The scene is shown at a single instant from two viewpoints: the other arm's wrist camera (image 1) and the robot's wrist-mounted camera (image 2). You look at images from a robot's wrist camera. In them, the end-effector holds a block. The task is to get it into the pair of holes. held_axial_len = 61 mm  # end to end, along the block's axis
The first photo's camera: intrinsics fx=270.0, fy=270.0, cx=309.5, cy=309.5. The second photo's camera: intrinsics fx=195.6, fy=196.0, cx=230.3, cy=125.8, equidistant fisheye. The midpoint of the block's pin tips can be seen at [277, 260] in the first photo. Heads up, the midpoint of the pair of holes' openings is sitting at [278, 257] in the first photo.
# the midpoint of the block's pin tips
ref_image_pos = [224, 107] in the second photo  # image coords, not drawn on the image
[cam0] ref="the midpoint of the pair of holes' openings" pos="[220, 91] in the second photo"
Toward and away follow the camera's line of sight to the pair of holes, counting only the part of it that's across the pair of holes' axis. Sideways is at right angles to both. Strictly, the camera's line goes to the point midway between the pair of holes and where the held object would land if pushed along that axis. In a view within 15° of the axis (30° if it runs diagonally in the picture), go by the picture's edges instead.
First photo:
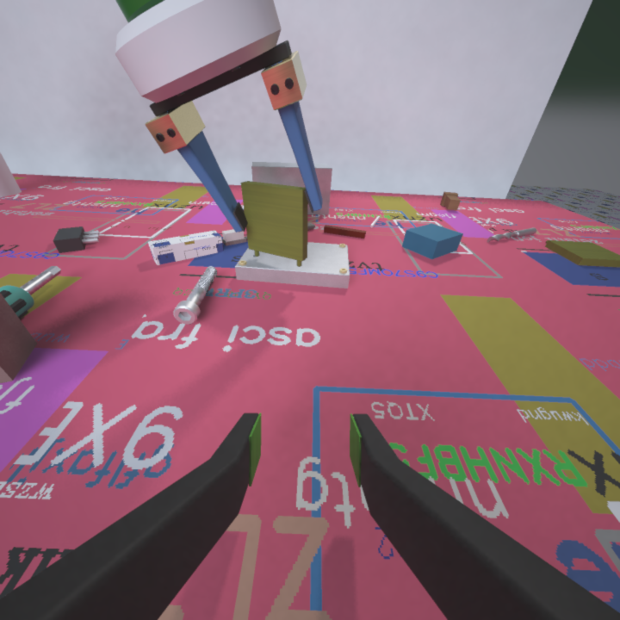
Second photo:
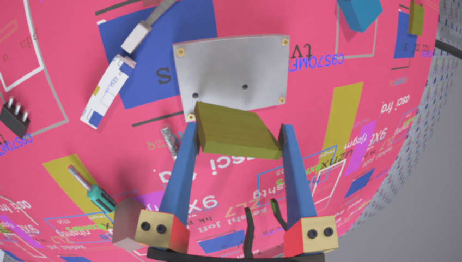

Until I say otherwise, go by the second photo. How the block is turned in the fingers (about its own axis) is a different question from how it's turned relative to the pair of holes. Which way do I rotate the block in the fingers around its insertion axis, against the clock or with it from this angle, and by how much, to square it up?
Against the clock, 20°

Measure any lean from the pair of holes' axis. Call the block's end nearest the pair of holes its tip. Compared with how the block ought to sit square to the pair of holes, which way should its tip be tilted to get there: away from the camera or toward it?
Toward it

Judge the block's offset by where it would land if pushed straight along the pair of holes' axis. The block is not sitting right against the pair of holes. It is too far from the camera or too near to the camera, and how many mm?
Too far from the camera, by 14.0 mm.

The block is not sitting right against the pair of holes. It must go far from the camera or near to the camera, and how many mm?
Near to the camera, by 14.0 mm.

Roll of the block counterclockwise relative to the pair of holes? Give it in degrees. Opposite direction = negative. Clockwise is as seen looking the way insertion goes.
-22

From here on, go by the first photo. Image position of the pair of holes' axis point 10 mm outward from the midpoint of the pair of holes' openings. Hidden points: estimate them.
[278, 247]

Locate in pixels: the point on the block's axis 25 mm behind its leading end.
[276, 232]

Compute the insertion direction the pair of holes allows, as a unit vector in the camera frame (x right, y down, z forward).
[-0.04, 0.81, 0.58]

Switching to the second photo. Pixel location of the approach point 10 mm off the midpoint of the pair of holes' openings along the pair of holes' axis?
[223, 95]

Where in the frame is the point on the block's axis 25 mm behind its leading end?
[232, 122]

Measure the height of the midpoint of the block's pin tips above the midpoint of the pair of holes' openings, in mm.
3.6

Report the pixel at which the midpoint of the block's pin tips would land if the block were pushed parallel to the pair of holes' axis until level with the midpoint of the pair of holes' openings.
[223, 106]

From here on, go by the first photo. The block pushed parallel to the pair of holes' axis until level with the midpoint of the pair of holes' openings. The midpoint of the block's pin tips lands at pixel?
[277, 264]
